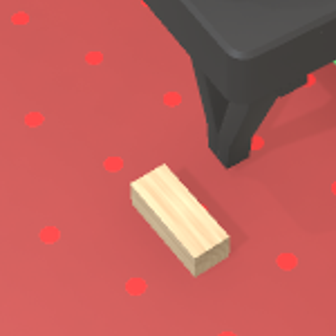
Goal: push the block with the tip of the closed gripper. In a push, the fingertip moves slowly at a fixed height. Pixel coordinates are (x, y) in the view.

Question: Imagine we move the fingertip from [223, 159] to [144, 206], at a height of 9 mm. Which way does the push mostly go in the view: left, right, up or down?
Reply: left

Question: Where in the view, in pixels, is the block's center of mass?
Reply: [179, 219]

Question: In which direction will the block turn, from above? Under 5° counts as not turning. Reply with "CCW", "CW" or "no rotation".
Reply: CCW
